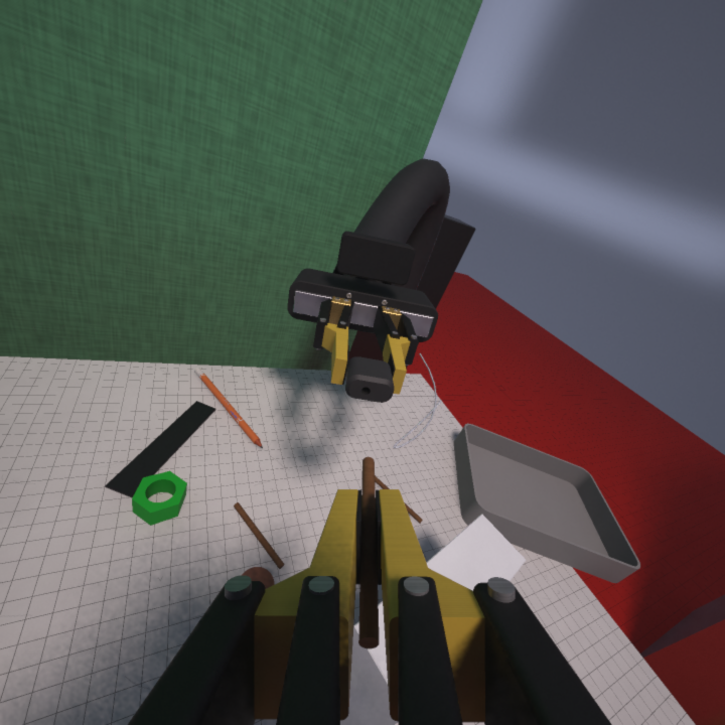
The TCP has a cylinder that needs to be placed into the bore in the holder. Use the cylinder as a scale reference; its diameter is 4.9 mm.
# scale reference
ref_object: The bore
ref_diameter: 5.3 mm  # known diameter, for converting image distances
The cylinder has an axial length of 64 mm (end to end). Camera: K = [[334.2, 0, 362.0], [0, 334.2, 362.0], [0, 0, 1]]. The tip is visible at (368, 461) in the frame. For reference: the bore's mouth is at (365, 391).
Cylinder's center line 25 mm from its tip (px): (368, 510)
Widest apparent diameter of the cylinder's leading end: 12 px
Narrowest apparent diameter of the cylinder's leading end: 9 px
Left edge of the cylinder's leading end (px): (362, 461)
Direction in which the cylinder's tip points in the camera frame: [0.01, -0.41, 0.91]
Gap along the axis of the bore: 59 mm
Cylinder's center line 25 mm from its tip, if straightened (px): (371, 512)
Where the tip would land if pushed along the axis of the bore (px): (364, 388)
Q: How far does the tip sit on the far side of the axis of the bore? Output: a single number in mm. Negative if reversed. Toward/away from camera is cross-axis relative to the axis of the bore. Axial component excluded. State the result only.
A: -2
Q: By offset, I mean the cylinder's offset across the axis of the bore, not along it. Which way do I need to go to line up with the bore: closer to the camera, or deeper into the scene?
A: Deeper into the scene.
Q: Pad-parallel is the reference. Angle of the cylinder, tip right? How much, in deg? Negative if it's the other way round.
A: 0.0
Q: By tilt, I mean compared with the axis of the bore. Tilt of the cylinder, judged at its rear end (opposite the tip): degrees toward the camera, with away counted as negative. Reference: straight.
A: 2.6°
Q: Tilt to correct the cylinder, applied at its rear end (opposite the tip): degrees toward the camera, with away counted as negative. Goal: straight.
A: -2.6°
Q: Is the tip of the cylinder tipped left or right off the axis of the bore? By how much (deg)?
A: 1.9° right
